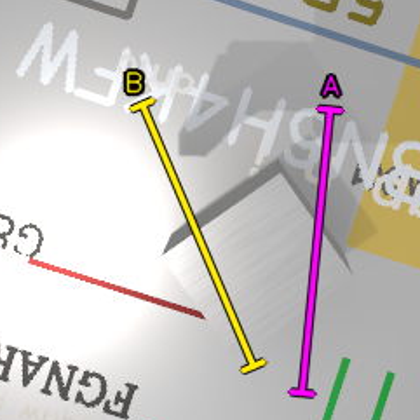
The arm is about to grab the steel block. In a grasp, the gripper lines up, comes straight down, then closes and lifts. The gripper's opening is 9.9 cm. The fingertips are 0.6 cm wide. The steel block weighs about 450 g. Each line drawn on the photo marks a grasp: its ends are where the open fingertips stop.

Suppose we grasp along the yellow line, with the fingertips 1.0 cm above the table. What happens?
It's held firmly, and lifts cleanly.
